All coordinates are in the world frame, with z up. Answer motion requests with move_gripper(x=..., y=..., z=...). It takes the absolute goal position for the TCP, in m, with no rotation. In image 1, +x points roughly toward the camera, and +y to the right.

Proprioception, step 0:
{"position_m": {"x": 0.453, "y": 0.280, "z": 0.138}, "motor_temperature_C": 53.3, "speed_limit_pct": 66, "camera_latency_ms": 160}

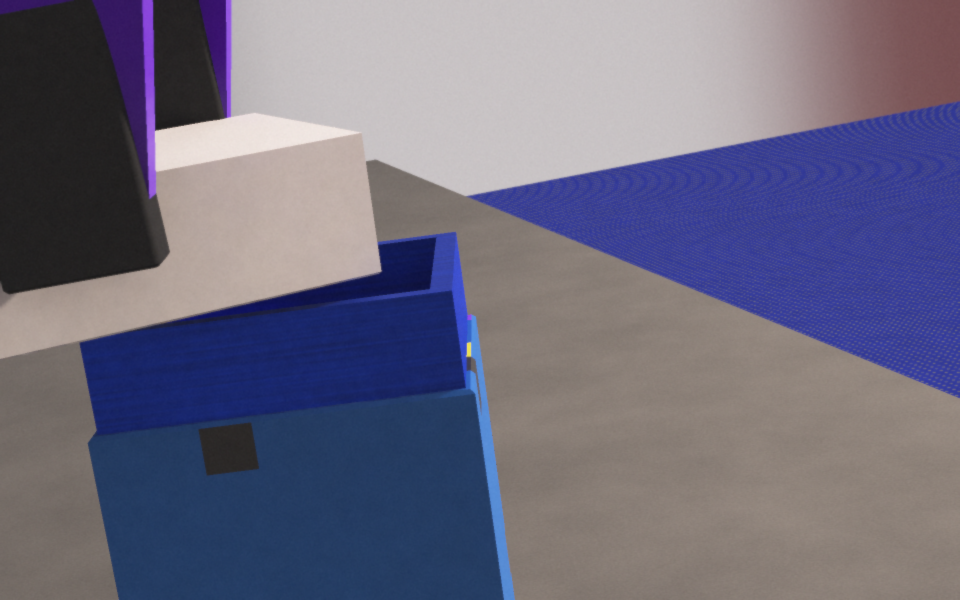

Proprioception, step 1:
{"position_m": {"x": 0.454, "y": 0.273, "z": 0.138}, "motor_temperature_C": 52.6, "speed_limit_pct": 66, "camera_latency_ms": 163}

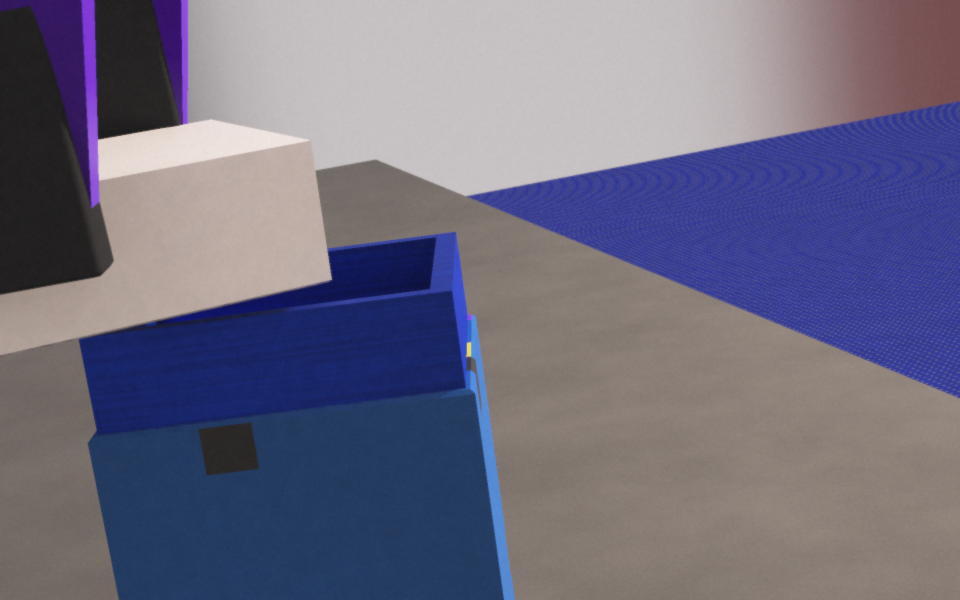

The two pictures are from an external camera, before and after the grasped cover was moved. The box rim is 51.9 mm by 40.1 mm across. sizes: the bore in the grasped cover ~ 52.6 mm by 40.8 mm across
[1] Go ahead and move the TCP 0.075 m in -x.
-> move_gripper(x=0.379, y=0.273, z=0.138)
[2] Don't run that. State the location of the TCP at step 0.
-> {"x": 0.453, "y": 0.280, "z": 0.138}
